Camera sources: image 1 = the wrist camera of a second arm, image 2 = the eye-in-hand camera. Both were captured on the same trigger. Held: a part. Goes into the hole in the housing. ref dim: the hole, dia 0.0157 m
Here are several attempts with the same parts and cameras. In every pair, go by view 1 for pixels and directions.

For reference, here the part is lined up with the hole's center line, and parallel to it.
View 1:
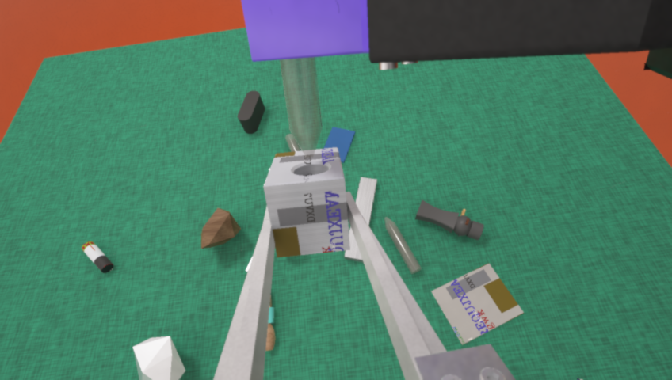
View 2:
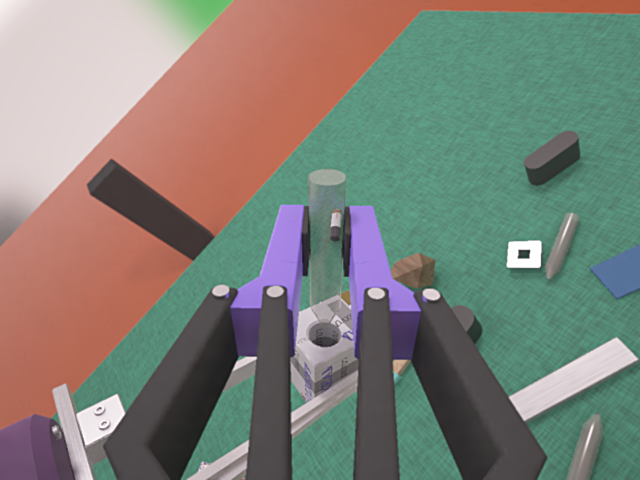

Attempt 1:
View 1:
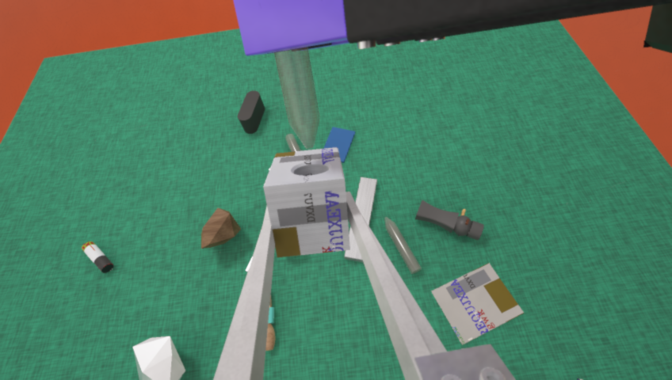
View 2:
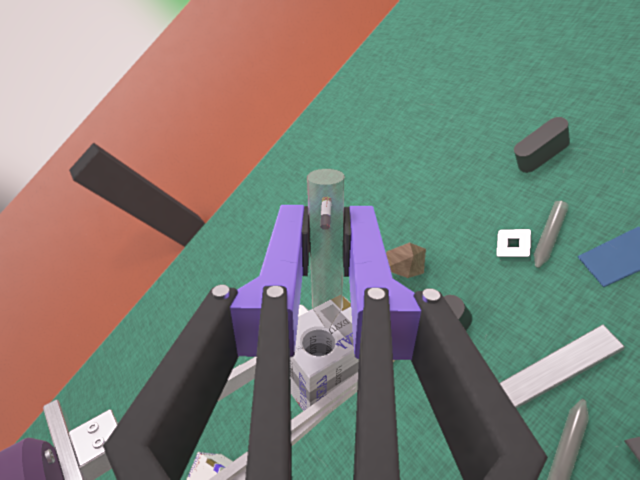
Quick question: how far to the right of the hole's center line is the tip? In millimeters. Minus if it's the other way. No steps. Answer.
0.5
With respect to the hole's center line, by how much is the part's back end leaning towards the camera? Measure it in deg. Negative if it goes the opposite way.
-1
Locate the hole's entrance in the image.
(311, 167)
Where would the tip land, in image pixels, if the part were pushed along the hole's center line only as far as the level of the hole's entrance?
(311, 164)
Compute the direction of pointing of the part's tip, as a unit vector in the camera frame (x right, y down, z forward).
[0.15, 0.91, 0.39]

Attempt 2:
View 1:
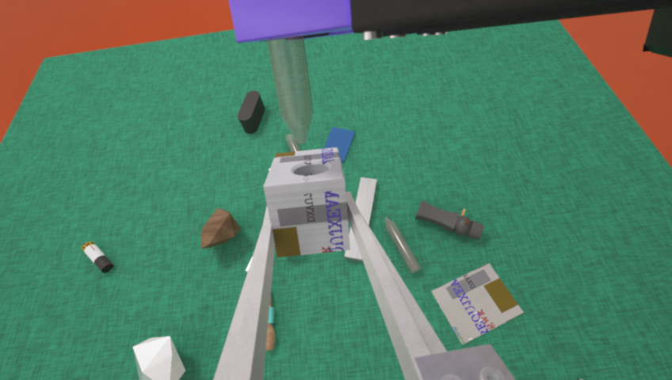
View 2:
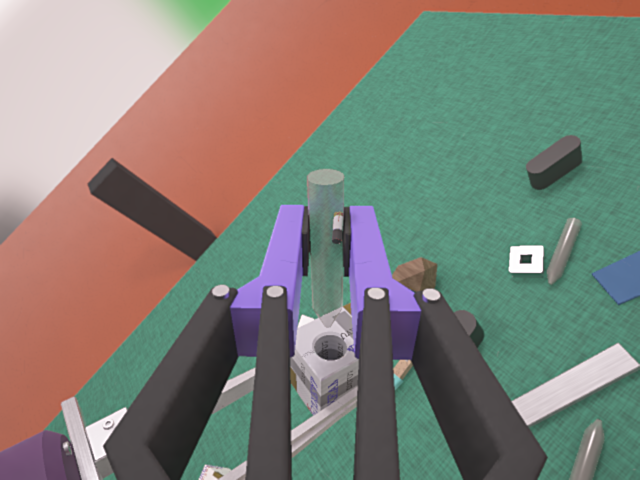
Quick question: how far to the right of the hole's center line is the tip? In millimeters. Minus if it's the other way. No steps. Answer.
-2.5
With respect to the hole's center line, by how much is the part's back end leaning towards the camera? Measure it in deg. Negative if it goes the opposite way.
1
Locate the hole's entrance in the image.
(311, 167)
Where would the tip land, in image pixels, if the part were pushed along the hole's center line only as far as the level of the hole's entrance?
(305, 168)
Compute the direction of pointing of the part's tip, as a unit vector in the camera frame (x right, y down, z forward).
[0.11, 0.90, 0.42]

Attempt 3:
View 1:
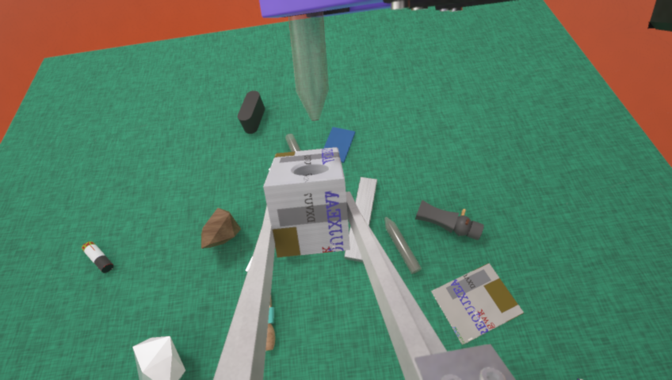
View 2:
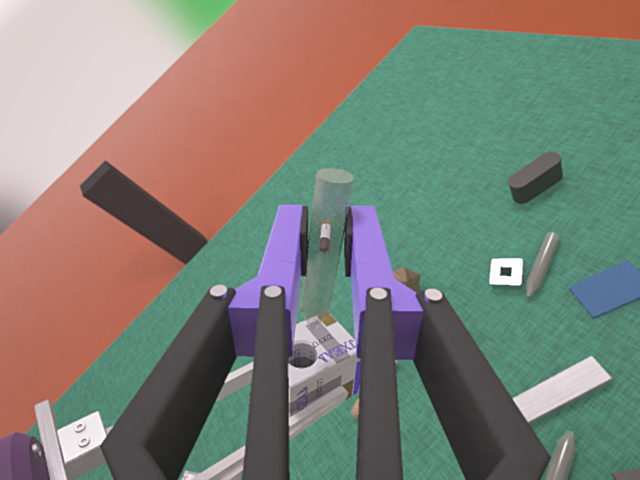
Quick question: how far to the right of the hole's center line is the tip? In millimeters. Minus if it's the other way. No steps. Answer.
4.2
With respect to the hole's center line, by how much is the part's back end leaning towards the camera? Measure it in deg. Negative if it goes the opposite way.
-5
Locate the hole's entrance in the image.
(311, 167)
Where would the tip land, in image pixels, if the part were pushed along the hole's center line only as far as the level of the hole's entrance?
(320, 164)
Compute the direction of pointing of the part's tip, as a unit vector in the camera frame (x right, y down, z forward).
[0.07, 0.94, 0.32]

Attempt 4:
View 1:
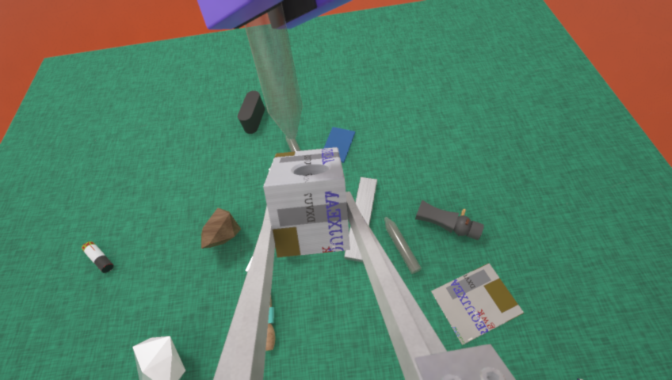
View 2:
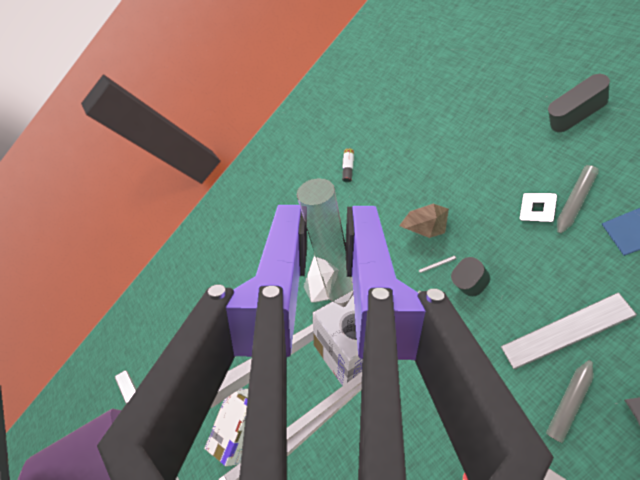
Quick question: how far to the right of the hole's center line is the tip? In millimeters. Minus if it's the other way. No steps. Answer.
-6.2
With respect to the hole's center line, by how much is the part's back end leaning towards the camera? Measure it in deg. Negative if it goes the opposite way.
9
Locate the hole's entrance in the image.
(311, 167)
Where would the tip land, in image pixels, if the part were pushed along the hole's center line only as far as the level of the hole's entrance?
(297, 173)
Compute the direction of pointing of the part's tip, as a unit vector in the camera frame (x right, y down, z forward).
[0.14, 0.82, 0.56]
